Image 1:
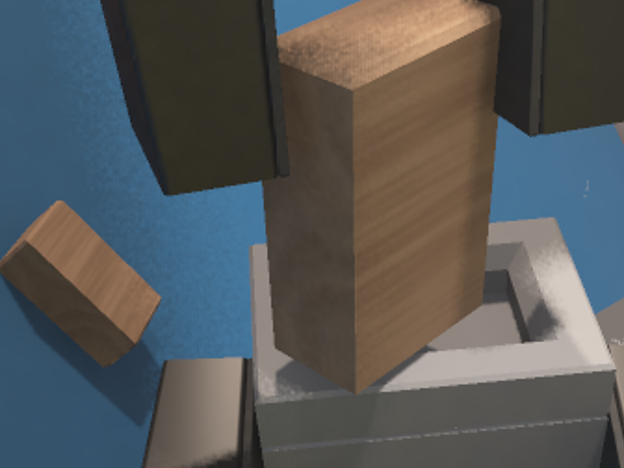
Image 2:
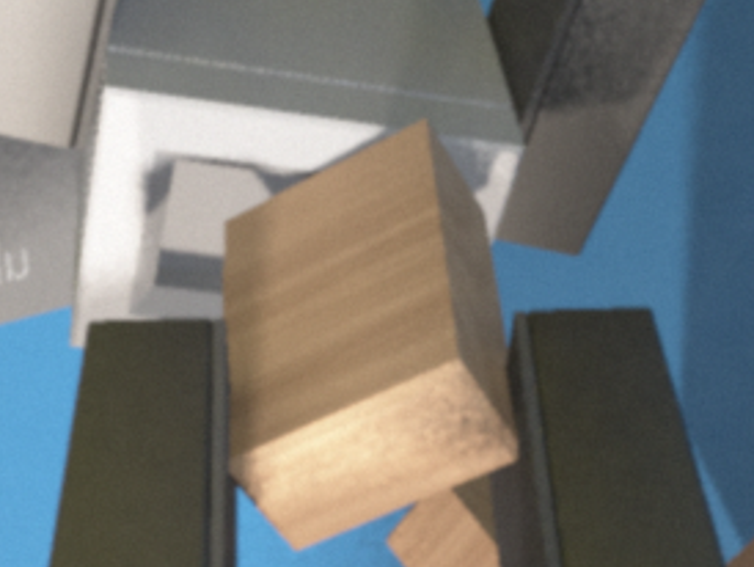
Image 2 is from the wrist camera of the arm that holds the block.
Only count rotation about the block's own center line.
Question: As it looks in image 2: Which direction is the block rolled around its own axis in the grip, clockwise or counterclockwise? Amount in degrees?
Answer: counterclockwise, 30°
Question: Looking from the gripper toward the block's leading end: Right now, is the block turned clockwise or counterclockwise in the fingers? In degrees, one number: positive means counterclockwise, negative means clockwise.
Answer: 30
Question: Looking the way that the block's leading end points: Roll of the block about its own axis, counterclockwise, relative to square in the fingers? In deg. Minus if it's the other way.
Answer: 30
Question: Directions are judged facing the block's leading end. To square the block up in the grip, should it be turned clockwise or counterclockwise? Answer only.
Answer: counterclockwise
